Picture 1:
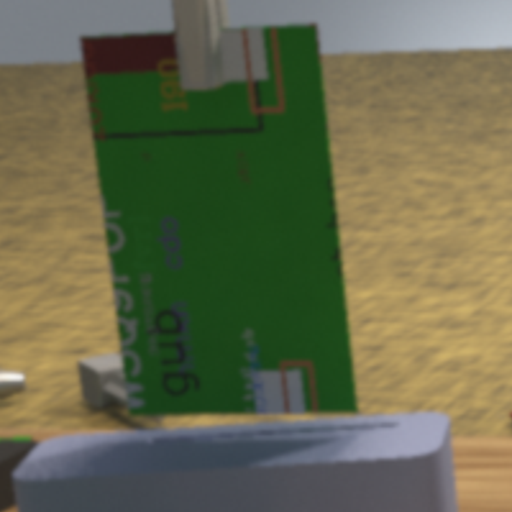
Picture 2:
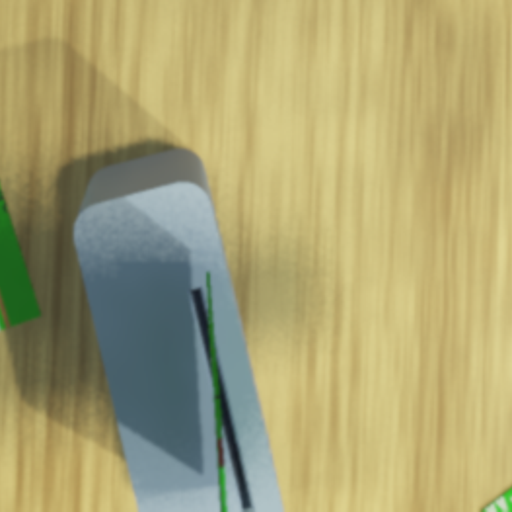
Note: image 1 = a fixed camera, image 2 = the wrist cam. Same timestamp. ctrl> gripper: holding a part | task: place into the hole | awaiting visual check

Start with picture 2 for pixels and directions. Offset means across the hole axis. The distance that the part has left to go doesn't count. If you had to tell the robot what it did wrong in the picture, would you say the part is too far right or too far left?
I'd say it's too far left.
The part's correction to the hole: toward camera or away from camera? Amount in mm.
Away from camera, 6.4 mm.
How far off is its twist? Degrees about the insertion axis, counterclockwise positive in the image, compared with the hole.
-10
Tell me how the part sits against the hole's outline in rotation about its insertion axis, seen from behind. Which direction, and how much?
Clockwise, 10 degrees
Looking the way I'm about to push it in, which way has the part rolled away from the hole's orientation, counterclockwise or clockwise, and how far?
Clockwise, 10°.
